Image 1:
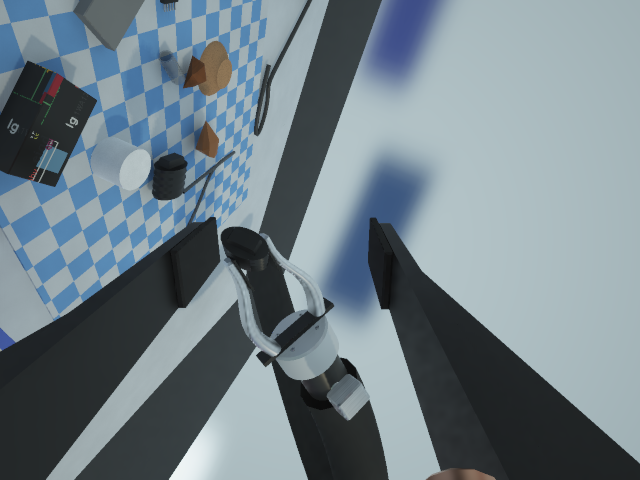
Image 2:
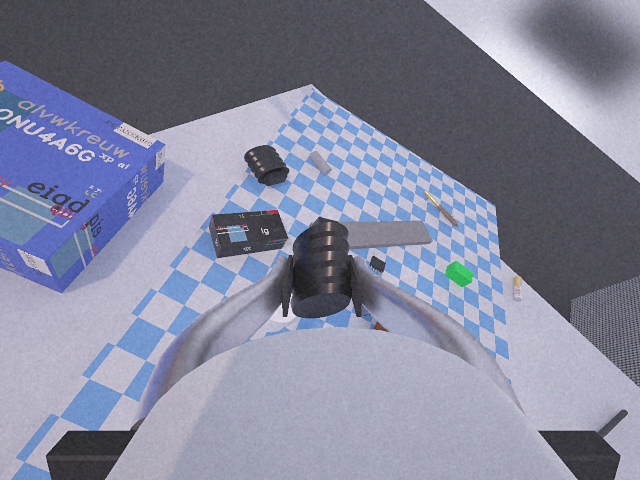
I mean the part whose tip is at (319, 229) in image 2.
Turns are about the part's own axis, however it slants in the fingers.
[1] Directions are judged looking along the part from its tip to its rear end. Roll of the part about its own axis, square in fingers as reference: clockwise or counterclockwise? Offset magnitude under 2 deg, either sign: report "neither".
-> Counterclockwise

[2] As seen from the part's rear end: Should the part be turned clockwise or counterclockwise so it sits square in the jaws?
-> Counterclockwise

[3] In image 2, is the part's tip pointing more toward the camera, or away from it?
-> Away

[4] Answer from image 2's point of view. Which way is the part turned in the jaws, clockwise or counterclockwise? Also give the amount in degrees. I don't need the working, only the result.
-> Clockwise, 24 deg
